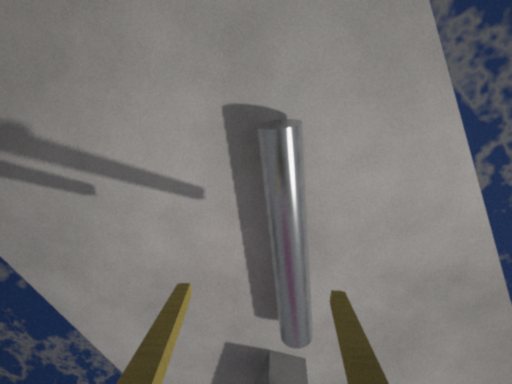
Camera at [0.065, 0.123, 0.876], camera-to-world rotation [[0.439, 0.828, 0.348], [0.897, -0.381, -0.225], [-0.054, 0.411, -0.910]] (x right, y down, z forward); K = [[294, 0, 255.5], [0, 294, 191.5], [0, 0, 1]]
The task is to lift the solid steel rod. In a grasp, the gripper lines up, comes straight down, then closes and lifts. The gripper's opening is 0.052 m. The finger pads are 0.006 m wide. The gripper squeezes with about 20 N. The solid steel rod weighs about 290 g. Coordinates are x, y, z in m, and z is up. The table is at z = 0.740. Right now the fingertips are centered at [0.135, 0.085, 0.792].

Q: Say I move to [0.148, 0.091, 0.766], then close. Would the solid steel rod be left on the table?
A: Yes

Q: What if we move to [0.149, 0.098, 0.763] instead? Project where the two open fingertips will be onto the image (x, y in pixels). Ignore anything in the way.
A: [244, 258] and [356, 263]

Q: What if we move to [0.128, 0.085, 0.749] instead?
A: [205, 217] and [309, 221]

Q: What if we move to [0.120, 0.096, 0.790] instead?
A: [195, 246] and [343, 252]

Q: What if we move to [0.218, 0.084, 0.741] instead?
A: [277, 326] and [360, 331]
